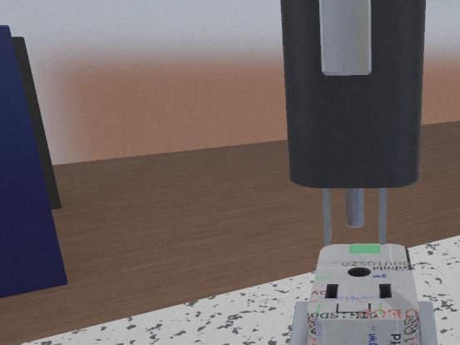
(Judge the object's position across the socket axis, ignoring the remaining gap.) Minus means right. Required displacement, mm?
-1 mm

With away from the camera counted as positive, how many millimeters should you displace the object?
-3 mm

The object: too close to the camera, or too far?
Too far
